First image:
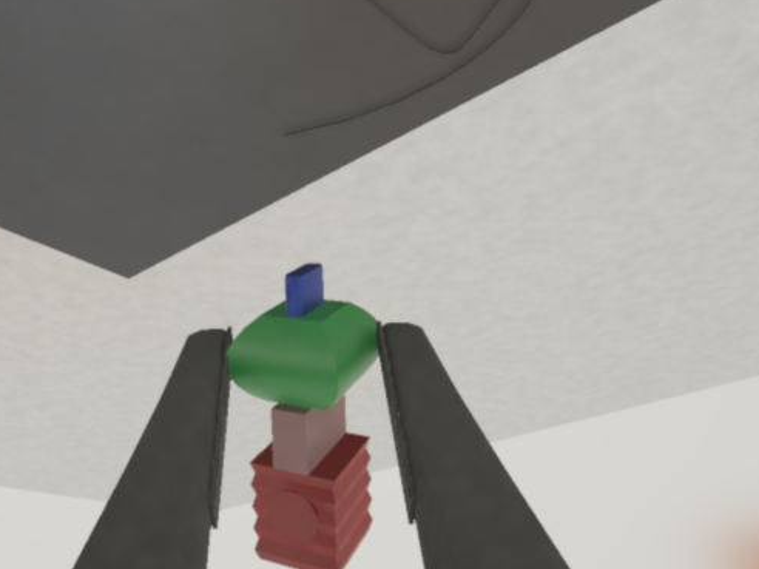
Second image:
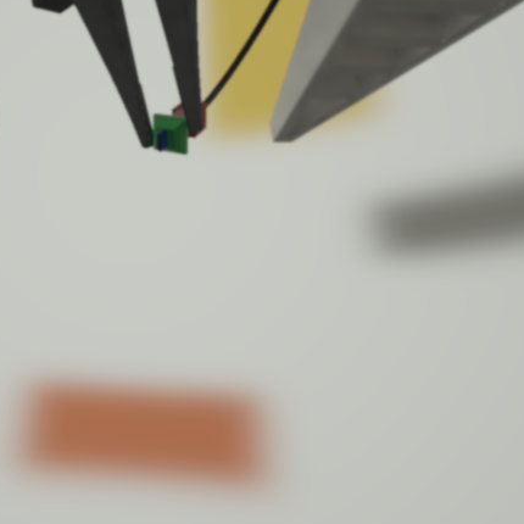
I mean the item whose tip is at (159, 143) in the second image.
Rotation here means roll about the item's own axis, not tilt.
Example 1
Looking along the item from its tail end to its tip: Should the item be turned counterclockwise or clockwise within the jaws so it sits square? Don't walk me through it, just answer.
clockwise

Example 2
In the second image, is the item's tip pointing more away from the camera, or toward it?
toward

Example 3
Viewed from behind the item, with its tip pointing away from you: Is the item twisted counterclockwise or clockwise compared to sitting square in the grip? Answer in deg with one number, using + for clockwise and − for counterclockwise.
-26

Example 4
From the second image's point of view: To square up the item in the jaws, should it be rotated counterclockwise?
yes
